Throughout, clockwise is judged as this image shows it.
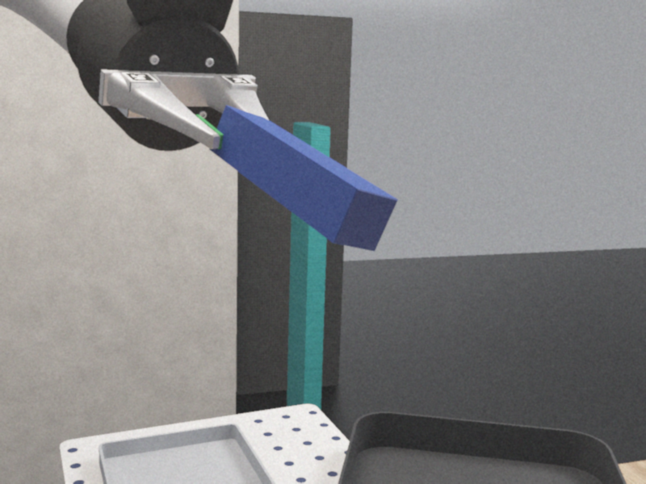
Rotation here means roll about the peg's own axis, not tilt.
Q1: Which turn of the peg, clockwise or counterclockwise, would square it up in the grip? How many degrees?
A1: Counterclockwise, 15.6°
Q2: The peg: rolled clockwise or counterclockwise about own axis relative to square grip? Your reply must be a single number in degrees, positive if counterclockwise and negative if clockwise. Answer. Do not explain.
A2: -15.6
